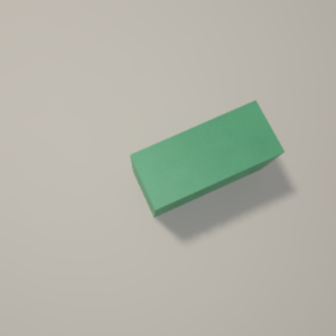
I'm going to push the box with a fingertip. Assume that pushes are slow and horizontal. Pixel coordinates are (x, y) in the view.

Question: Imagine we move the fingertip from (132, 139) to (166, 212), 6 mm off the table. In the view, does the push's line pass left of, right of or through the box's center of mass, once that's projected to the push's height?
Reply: Left of it

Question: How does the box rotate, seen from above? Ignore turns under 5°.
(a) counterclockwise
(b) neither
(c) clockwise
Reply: a
